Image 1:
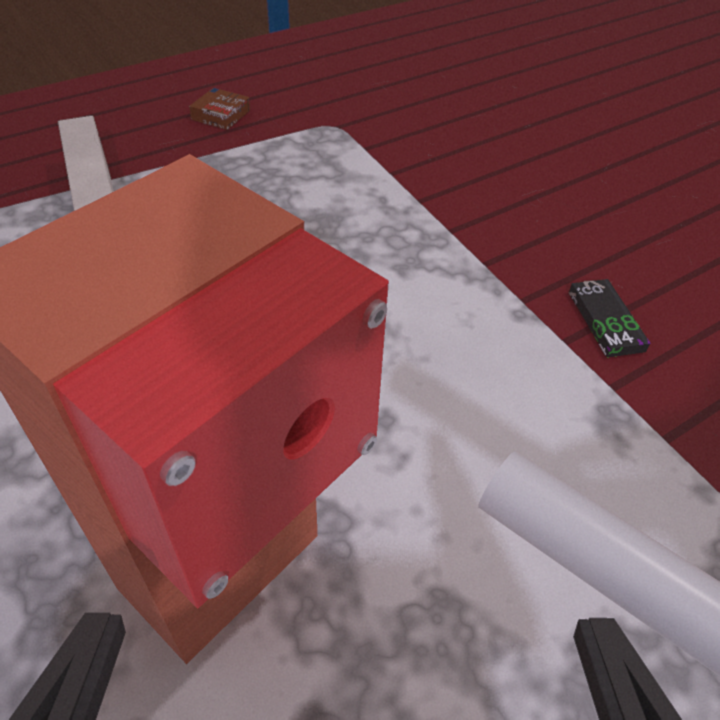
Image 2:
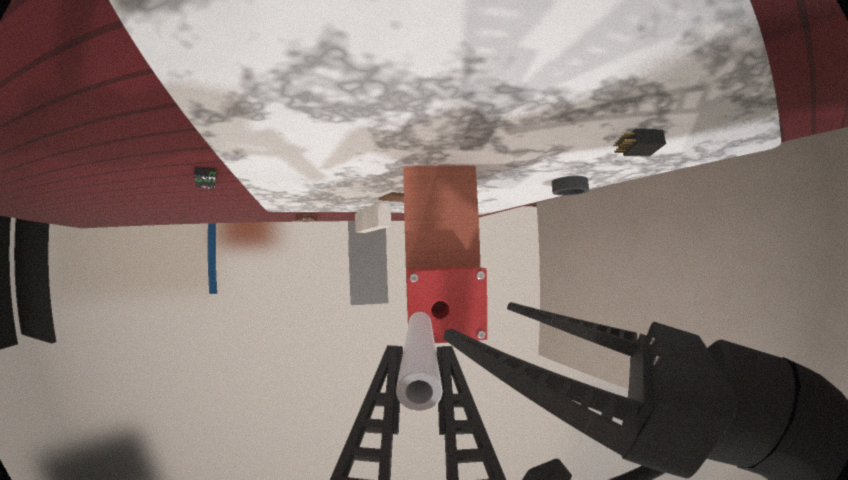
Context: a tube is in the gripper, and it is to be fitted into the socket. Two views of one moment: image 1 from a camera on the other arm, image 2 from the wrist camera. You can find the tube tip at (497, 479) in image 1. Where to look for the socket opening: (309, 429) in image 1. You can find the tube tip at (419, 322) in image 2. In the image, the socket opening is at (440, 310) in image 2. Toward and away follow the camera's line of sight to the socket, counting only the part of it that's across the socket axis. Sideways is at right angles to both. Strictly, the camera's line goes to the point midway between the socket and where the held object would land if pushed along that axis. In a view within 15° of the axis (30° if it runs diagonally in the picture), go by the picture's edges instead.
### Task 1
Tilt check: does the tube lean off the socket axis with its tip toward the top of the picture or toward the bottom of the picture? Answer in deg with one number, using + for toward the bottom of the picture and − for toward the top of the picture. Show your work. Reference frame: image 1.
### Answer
Tip at (497, 479)
30 mm back along its center line: (626, 565)
If it were straight, that would be at (625, 567)
The difference has a component of 2.7 px toward the top of the picture
At about 5.06 px/mm, that's 2.7 / 5.06 = 0.5 mm
Its tail end leans asin(0.5 / 30) = 1° that way, so its tip points toward the bottom of the picture
Answer: 1
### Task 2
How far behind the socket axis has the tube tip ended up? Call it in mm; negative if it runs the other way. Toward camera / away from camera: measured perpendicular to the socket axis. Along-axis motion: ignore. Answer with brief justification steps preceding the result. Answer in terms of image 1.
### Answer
Image 1: tip at (497, 479), socket at (309, 429)
Image 2: tip at (419, 322), socket at (440, 310)
Let g be the gap along the axis, d the offset away from image 1's camera, and s the offset downward in image 1
s ≈ -15.4 mm
In image 1 it looks 38.8 mm out along the axis: 0.9 g + 0.43 d + 0.02 s = 38.8
In image 2 it looks 1.1 mm out along the axis: 0.21 g - 0.98 d - 0.07 s = 1.1
Solving: g = 39.4 mm, d = 8.4 mm
Answer: 8.4
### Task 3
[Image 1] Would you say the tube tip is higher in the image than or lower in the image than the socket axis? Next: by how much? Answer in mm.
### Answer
higher, 15.4 mm
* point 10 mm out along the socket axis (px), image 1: (342, 453)
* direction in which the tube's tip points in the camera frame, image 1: [-0.77, -0.50, 0.40]
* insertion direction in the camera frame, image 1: [-0.75, -0.51, 0.42]
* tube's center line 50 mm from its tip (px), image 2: (419, 343)
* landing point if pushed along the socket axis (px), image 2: (418, 311)
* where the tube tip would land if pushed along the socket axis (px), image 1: (360, 384)
